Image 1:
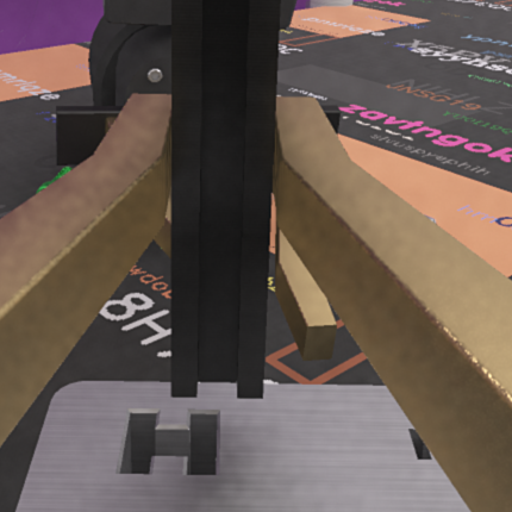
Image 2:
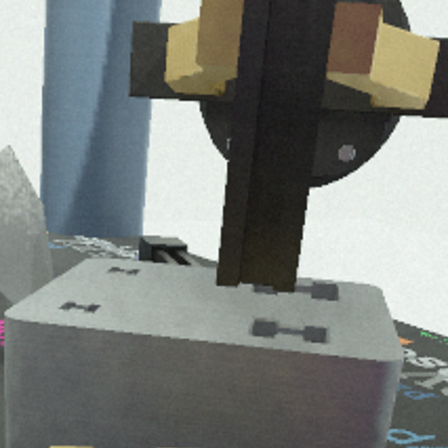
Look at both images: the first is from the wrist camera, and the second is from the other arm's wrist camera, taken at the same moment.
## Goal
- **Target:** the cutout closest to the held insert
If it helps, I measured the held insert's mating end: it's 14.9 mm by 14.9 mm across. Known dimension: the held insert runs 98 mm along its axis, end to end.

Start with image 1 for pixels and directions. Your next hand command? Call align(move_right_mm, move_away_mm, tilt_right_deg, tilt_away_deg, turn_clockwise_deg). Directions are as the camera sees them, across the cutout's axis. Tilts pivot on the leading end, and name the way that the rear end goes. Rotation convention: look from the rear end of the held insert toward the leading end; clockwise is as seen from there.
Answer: align(-7.7, -4.8, 0, -1, 0)
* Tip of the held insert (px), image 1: [217, 373]
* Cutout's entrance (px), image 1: [170, 439]
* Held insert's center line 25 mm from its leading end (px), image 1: [220, 238]
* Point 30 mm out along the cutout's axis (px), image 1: [170, 281]
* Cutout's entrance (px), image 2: [289, 329]
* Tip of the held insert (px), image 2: [257, 281]
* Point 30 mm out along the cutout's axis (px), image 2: [312, 173]
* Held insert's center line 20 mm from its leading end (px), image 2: [270, 172]
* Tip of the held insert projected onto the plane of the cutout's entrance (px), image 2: [251, 331]
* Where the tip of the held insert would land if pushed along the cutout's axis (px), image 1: [216, 421]
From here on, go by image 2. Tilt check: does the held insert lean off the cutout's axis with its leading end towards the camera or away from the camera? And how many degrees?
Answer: 1 degree away
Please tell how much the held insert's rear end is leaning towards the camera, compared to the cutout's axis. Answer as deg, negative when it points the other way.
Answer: 1
